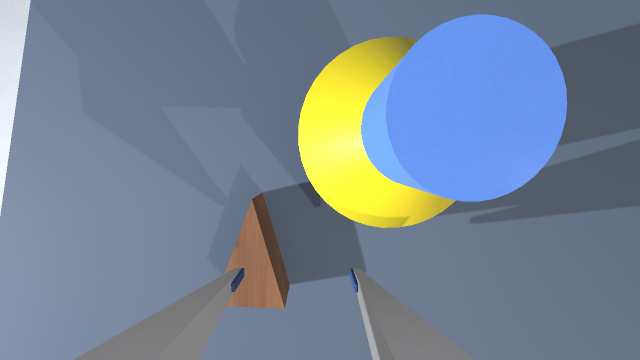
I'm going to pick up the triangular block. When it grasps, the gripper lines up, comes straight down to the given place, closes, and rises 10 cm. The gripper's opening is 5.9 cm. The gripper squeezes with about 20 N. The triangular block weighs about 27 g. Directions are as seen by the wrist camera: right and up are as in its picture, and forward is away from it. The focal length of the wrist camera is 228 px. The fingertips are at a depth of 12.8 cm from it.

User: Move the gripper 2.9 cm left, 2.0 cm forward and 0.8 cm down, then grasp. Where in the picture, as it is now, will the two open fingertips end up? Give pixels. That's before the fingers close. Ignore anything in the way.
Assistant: (210, 270) and (301, 270)

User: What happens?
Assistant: It's held firmly, and lifts cleanly.
